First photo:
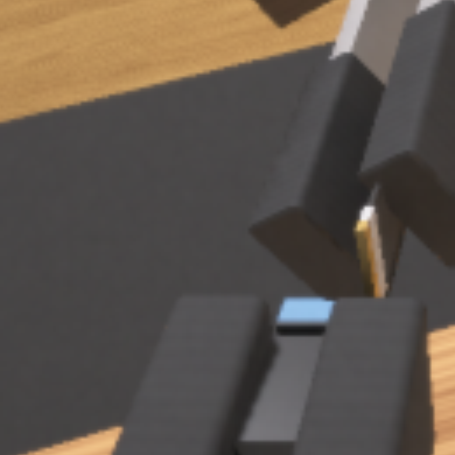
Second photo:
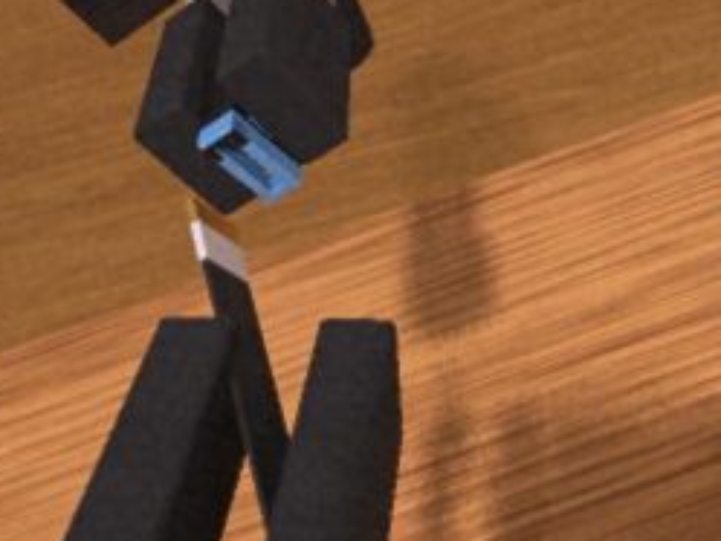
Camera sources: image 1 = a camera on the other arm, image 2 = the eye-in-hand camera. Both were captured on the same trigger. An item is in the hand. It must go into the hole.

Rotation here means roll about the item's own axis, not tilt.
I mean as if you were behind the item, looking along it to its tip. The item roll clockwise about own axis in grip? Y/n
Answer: No
